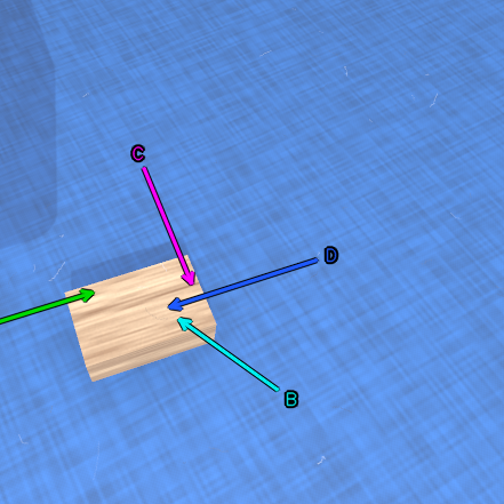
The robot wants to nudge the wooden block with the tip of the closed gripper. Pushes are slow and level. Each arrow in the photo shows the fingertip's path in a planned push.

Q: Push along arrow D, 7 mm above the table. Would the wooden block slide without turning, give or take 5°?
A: Yes.
